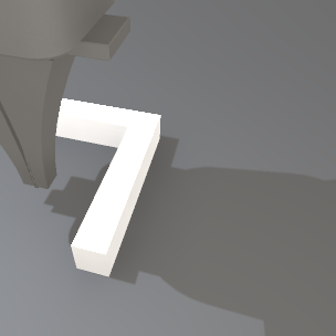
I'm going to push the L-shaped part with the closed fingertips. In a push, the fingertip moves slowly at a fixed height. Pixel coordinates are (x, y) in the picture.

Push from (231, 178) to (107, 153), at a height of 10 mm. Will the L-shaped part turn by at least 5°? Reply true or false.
false
